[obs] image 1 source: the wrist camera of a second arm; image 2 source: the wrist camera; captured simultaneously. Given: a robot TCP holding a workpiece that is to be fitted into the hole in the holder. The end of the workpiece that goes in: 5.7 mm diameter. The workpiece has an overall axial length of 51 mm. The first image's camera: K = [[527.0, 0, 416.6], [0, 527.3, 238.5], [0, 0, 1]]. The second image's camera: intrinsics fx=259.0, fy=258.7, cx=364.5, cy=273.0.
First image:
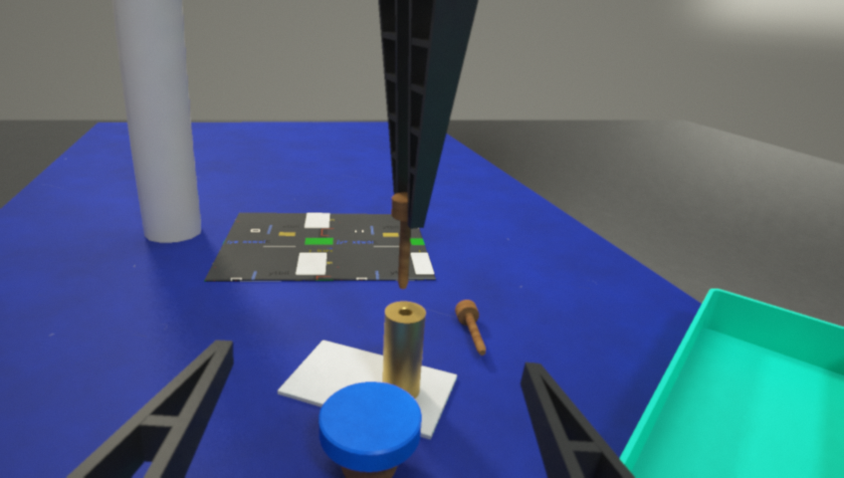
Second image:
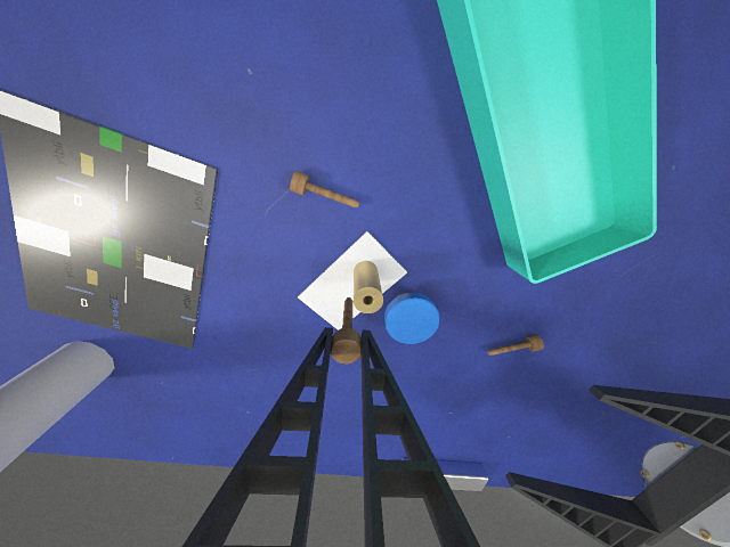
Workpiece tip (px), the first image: [402, 287]
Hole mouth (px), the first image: [405, 311]
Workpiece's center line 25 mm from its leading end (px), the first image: [404, 245]
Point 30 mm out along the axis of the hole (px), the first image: [408, 259]
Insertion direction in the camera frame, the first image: [-0.06, 0.91, 0.40]
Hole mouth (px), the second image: [368, 300]
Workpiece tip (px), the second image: [348, 299]
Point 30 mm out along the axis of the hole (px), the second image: [370, 325]
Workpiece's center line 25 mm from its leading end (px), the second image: [347, 321]
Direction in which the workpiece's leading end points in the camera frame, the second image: [-0.03, -0.41, 0.91]
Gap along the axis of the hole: 6.5 mm
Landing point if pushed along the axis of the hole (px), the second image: [349, 295]
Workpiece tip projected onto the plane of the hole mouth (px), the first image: [402, 298]
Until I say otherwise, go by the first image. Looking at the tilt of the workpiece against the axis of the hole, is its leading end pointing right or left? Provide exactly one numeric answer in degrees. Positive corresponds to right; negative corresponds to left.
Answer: 0
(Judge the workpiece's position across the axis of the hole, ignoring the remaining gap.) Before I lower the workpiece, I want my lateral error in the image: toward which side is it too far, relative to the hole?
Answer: The left.
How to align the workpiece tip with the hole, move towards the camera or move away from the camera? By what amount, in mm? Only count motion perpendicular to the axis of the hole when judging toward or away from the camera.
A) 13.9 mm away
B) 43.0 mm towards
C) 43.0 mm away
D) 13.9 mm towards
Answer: D
